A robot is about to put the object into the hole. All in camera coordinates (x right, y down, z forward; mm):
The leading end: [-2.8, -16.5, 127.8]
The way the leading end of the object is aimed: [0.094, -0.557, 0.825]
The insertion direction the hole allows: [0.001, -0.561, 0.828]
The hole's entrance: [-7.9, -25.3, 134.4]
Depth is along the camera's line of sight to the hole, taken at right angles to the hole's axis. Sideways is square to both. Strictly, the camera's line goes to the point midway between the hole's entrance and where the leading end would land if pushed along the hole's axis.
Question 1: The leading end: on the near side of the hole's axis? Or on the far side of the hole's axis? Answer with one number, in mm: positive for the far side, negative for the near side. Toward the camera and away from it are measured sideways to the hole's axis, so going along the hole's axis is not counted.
3
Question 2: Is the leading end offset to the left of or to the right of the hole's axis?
right
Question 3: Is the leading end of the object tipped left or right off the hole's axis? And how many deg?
right, 5 degrees
